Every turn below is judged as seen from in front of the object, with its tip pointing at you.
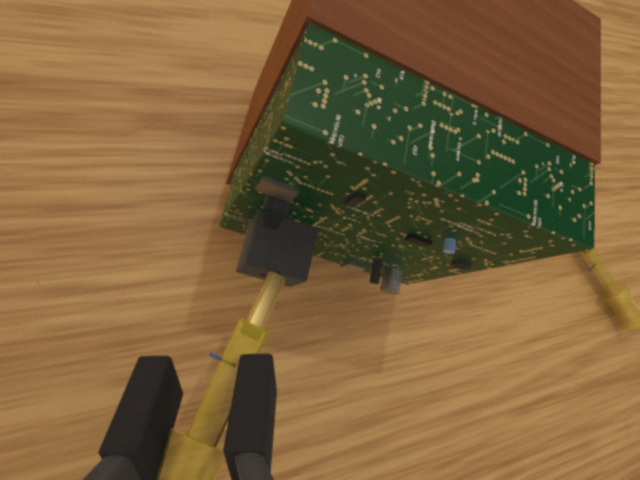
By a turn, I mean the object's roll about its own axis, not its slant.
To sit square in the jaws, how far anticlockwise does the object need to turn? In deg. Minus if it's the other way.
-25
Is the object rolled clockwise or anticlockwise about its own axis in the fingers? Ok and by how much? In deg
25° anticlockwise
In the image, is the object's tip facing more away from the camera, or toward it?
Away
